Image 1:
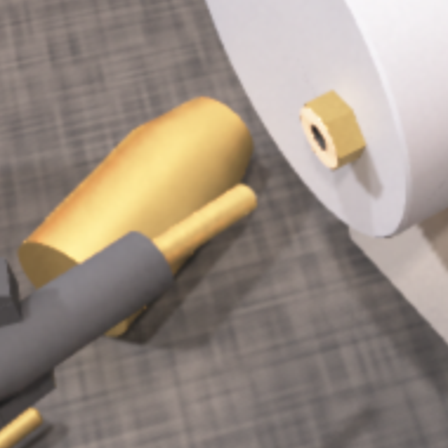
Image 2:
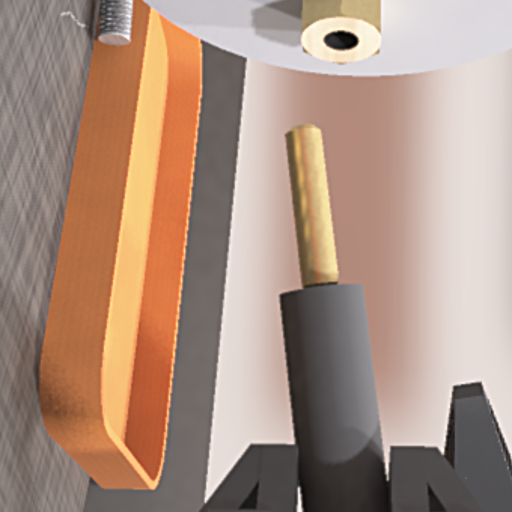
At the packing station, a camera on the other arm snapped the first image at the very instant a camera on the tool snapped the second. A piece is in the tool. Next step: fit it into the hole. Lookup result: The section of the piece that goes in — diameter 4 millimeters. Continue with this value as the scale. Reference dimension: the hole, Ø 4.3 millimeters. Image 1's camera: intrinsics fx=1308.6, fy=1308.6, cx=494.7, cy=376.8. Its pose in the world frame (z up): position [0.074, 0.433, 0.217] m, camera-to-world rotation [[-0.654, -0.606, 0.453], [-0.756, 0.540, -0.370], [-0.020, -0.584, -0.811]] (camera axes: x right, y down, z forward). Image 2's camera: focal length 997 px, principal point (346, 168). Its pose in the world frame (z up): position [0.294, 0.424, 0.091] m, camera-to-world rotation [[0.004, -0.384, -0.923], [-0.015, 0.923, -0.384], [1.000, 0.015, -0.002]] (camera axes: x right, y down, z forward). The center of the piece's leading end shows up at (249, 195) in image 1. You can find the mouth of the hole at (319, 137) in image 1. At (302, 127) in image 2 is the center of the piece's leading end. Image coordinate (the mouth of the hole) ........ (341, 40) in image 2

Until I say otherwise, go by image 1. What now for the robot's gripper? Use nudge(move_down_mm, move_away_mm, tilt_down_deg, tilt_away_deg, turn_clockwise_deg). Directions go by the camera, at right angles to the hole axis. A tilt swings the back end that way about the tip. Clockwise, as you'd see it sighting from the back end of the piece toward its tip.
nudge(-2.6, -3.2, -5, 16, 0)
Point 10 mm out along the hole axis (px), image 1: (256, 169)
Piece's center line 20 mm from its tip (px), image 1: (137, 268)
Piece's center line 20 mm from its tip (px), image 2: (323, 309)
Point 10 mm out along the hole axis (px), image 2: (339, 115)
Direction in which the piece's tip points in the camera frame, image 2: [-0.12, -0.97, 0.21]
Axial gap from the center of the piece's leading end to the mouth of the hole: 12 mm
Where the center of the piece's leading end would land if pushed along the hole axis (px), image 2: (305, 38)
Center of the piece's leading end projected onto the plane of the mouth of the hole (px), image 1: (321, 157)
